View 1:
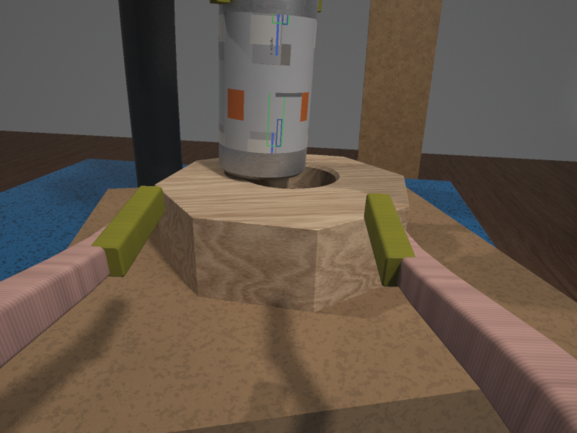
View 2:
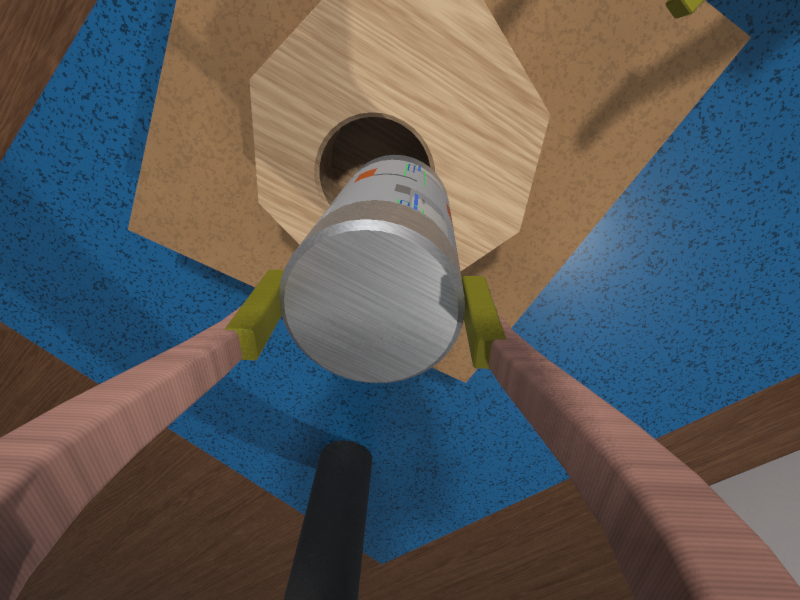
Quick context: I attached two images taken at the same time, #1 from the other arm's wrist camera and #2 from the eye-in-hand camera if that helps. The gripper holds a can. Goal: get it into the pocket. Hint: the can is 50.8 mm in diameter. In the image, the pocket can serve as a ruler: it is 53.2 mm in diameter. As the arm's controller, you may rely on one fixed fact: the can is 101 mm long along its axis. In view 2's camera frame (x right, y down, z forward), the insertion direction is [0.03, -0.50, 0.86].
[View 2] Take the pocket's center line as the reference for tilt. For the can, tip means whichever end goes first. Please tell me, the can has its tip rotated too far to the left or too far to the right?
Too far to the right.

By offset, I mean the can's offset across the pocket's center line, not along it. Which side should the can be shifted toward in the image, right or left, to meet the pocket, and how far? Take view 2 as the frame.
Left, 13 mm

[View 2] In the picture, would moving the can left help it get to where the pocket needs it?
Yes

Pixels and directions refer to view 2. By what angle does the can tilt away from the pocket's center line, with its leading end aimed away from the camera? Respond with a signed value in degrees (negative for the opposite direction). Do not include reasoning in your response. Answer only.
1

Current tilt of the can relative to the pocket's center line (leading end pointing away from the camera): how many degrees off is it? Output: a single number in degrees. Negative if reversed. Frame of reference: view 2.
1

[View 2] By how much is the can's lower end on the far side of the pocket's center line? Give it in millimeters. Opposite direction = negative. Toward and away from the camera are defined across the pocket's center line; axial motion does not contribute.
11

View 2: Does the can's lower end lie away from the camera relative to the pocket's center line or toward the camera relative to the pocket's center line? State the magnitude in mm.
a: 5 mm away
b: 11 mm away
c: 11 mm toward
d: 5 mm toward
b
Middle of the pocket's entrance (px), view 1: [290, 173]
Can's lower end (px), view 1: [262, 168]
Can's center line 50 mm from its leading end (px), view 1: [265, 79]
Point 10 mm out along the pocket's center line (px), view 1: [290, 157]
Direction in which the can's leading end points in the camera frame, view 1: [-0.06, 0.92, 0.38]
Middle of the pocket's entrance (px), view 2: [374, 178]
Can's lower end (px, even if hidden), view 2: [396, 209]
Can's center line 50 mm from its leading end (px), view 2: [387, 245]
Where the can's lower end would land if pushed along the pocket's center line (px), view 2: [396, 207]
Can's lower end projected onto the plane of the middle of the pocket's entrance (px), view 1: [262, 171]

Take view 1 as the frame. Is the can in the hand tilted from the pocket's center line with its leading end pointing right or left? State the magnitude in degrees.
Left, 2°
